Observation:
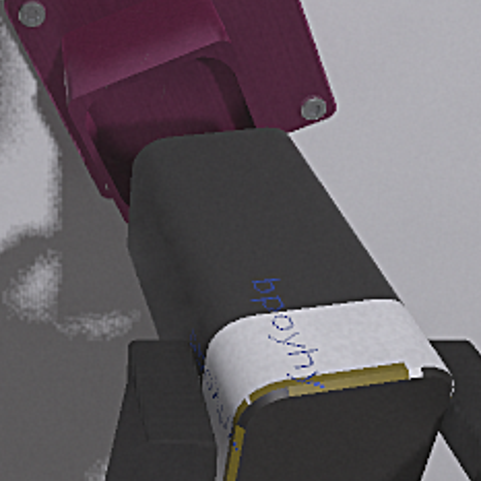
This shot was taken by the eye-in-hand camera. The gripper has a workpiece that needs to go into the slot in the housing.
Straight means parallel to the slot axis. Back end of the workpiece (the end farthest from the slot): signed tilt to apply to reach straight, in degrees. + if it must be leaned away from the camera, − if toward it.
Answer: -6°
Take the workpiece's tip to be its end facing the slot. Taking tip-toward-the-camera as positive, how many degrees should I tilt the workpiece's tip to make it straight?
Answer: -6 degrees
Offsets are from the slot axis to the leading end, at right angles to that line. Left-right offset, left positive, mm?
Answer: -2.6 mm
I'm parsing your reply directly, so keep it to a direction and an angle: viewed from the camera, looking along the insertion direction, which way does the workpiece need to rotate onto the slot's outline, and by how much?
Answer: counterclockwise 24°
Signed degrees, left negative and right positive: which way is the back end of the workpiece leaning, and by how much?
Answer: +7°
